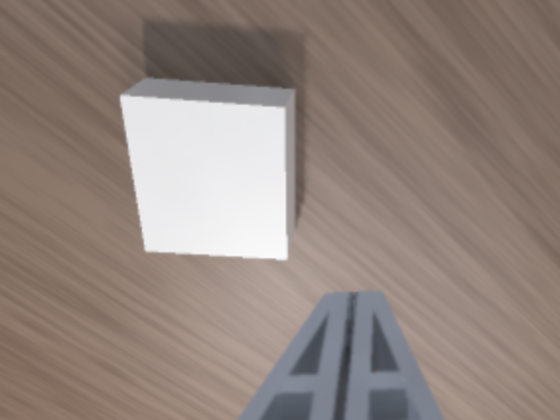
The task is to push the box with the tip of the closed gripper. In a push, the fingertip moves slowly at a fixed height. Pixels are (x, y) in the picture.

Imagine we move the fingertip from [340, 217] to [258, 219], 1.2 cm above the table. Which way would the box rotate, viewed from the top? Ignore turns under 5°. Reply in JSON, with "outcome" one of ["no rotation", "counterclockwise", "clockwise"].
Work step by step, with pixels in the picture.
In the picture, it goes mostly left.
The center of mass is at [218, 171].
The push's line passes below the center of mass.
Pushing left, below the center of mass, turns it clockwise.
Answer: {"outcome": "clockwise"}
